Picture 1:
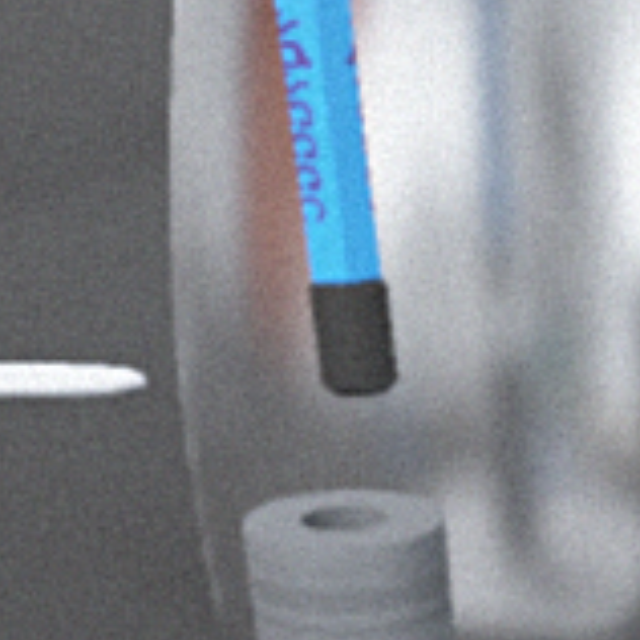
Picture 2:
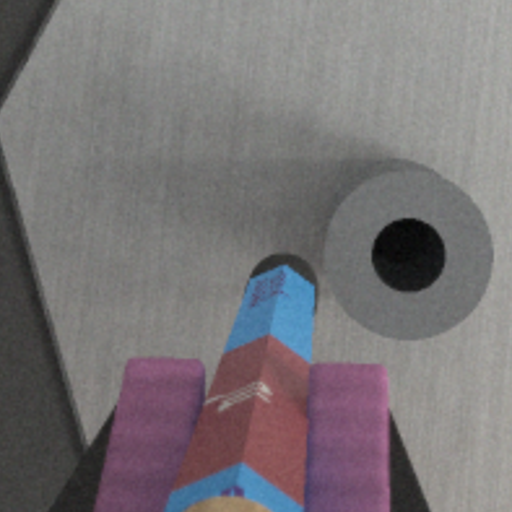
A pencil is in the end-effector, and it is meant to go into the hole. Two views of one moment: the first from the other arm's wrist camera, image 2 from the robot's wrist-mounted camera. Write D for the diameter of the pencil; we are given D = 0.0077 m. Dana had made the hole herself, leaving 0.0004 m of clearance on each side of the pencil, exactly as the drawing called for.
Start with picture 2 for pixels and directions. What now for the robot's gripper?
Shift the pencil 0.0141 m right and 0.0026 m up in the image. Then slide it straight in.
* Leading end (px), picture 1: (361, 390)
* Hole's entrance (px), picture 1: (344, 518)
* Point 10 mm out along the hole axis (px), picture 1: (333, 411)
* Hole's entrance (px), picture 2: (408, 255)
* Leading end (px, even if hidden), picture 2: (283, 287)
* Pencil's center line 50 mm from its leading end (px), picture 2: (265, 375)
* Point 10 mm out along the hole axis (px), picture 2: (412, 264)
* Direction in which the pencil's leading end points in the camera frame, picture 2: [-0.01, 0.00, 1.00]
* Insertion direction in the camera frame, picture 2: [0.00, 0.02, 1.00]
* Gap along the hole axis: 0.0086 m
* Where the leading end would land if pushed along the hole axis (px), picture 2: (286, 278)
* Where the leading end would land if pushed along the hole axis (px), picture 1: (370, 477)
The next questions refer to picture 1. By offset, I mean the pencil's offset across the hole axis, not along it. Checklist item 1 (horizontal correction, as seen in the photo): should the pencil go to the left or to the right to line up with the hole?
Left
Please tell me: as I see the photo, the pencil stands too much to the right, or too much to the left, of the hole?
Too much to the right
